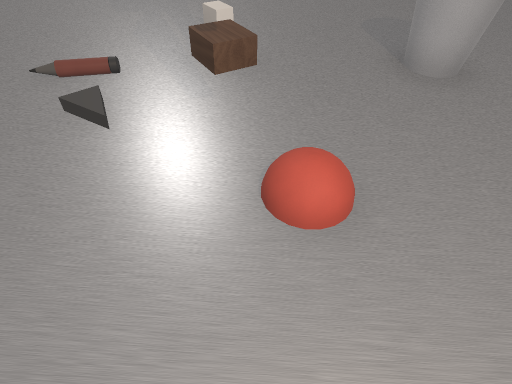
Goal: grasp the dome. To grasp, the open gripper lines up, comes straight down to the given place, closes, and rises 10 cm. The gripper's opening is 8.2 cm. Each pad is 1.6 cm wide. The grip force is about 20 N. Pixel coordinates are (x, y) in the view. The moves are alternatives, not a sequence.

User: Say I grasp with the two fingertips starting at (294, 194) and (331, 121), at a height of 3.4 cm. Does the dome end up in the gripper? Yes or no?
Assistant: No

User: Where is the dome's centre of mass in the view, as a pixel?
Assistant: (309, 180)

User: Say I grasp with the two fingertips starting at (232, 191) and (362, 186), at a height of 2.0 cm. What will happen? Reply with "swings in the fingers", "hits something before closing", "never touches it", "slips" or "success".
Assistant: slips
